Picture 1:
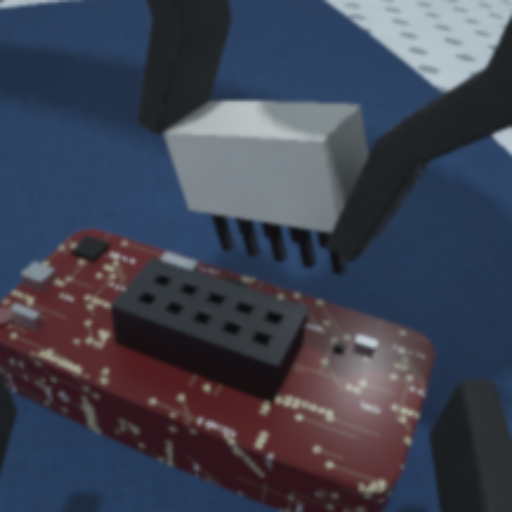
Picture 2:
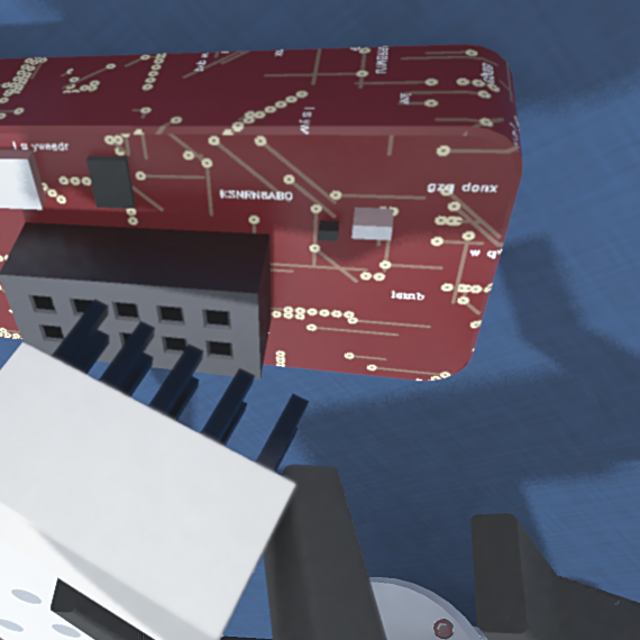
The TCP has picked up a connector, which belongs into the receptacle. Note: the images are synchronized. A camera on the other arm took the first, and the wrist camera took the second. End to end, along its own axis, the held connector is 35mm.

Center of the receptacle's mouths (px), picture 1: (209, 306)
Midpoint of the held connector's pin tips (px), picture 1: (289, 249)
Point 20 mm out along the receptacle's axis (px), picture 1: (210, 244)
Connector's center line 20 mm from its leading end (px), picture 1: (272, 177)
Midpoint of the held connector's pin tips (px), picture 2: (193, 366)
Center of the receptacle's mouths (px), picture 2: (129, 327)
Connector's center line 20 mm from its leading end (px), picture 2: (125, 472)
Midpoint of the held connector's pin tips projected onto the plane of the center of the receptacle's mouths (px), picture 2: (213, 289)
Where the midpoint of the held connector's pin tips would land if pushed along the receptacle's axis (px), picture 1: (283, 298)
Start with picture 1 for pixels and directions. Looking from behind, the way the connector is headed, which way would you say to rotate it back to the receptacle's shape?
Counterclockwise.
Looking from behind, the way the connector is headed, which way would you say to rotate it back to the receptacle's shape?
Counterclockwise.
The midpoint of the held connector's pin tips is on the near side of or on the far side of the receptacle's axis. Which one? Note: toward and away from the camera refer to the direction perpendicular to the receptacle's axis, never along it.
Far side
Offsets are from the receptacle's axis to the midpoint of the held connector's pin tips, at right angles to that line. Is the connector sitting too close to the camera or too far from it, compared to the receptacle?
Too far
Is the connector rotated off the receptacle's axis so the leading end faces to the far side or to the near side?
Near side
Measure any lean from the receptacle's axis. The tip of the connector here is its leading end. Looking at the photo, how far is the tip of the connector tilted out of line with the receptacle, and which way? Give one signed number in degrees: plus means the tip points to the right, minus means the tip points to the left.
16°
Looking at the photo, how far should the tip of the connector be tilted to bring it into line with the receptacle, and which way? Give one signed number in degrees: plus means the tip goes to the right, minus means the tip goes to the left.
-16°
